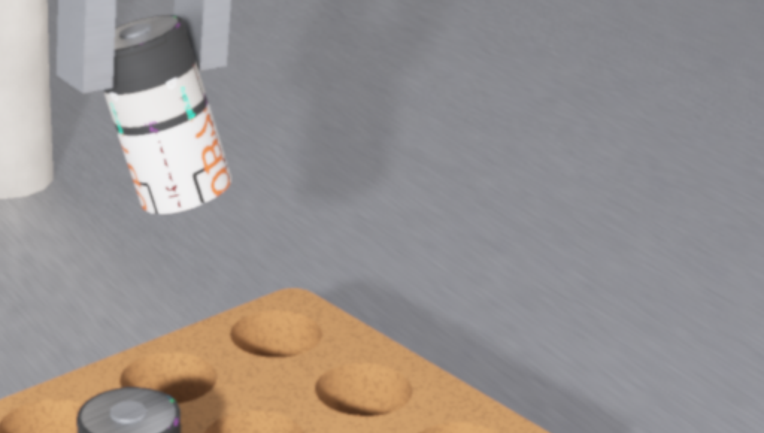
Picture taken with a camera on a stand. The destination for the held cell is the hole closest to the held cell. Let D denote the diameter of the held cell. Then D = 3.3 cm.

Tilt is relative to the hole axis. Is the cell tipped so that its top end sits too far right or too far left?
left
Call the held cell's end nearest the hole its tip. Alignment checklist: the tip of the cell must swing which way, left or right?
left
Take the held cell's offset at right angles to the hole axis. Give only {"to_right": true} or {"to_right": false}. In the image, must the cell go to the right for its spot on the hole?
{"to_right": false}
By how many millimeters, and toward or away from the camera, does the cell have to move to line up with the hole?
4.7 mm toward the camera.
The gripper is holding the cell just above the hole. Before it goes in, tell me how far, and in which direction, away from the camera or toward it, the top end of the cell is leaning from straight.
4 degrees, away from the camera
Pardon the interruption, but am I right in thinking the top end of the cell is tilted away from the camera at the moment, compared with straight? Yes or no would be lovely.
Yes
